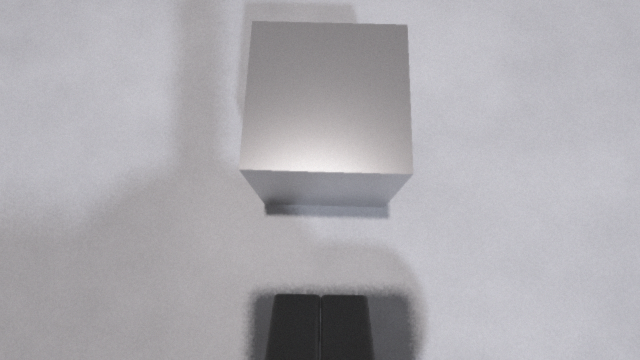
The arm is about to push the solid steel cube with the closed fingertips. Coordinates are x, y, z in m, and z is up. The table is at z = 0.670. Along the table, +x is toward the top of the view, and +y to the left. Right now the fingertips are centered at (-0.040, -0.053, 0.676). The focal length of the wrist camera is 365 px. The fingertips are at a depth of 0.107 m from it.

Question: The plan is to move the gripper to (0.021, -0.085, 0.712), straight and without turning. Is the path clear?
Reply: No.

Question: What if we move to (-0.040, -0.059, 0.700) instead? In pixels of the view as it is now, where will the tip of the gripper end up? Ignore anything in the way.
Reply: (343, 309)
